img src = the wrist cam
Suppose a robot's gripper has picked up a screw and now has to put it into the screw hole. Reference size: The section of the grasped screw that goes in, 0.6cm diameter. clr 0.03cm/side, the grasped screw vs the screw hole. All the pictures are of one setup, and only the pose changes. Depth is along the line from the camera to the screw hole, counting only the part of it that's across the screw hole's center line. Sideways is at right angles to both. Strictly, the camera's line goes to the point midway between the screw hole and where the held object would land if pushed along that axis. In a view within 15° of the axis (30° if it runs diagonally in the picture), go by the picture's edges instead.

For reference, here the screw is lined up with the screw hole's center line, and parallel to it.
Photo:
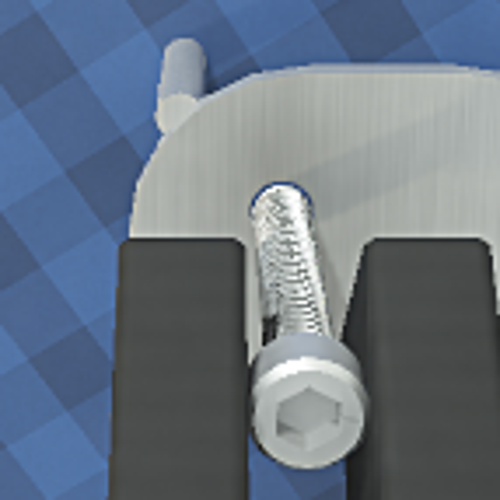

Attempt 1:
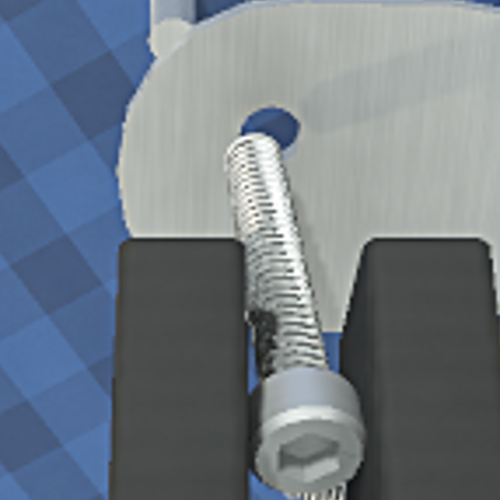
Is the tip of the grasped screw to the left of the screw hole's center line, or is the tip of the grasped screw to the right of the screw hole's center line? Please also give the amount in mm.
2.1 mm left
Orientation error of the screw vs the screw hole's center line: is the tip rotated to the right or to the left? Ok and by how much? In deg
1 degree left
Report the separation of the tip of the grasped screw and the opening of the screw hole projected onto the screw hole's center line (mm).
4.6

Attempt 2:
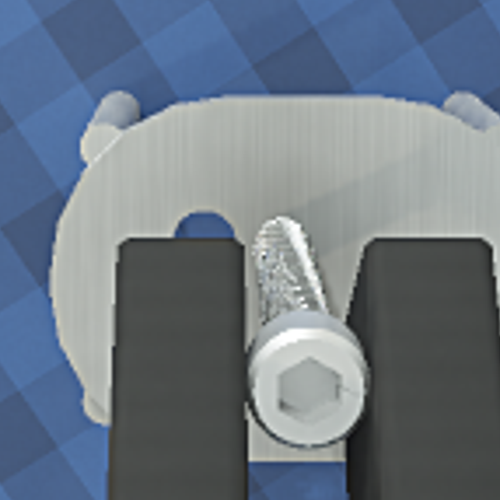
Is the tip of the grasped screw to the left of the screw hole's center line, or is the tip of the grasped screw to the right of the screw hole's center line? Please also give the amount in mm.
8.1 mm right
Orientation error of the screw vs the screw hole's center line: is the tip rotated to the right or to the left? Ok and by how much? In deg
0 degrees
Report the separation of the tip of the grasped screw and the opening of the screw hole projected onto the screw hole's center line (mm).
0.1

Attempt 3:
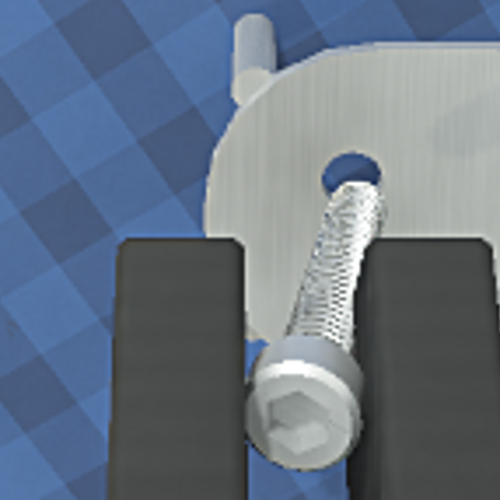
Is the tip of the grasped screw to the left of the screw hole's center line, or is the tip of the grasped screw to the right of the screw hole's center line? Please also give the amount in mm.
0.1 mm right
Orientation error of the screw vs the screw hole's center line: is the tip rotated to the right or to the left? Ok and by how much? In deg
11 degrees right
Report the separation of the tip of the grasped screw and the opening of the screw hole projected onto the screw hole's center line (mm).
6.8

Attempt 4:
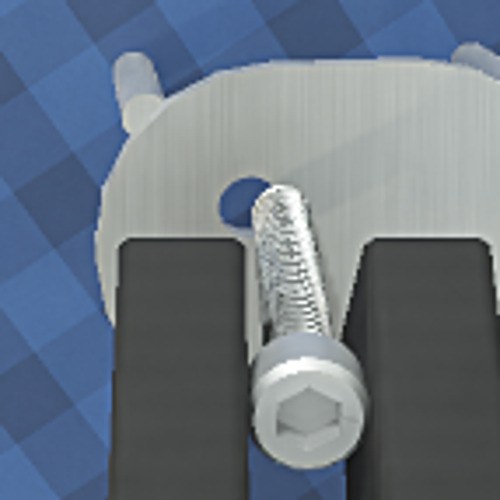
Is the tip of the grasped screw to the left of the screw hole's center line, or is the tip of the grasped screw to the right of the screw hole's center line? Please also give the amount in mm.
2.8 mm right
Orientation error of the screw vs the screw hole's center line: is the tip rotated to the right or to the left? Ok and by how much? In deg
8 degrees right
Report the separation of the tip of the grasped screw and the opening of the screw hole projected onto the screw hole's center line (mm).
1.6

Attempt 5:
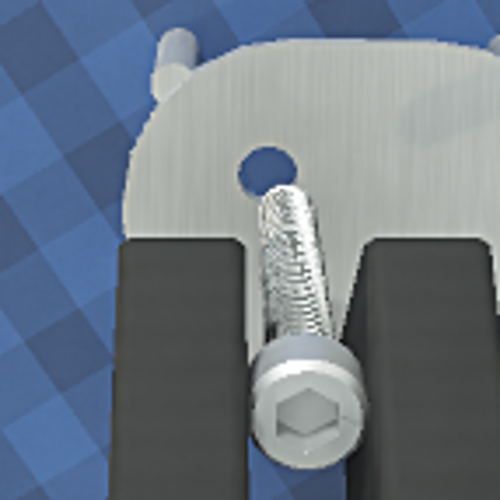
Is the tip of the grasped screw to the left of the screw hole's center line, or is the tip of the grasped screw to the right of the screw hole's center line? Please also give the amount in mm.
1.4 mm right
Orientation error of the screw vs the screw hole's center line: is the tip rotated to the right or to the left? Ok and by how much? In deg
2 degrees right
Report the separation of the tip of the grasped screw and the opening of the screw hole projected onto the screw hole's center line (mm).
9.1

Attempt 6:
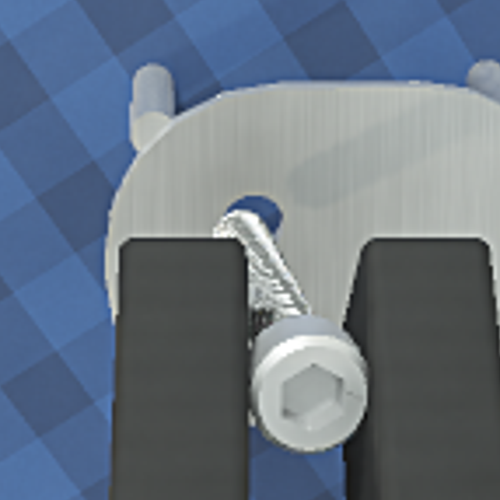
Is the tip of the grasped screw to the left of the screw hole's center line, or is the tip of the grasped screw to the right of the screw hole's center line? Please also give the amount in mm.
1.7 mm left
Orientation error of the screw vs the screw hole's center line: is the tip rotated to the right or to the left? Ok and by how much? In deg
4 degrees left
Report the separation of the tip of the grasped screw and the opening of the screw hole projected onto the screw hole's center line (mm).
4.7

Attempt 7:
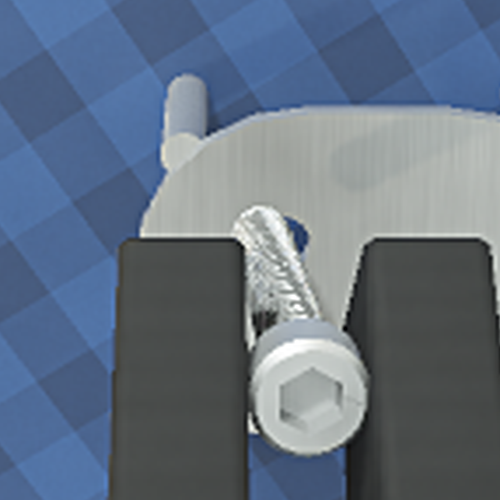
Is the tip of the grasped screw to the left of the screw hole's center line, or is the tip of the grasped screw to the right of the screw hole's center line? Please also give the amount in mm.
1.9 mm left
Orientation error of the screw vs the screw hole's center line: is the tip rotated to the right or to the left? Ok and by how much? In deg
4 degrees left
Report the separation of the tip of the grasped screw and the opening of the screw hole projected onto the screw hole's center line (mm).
5.9
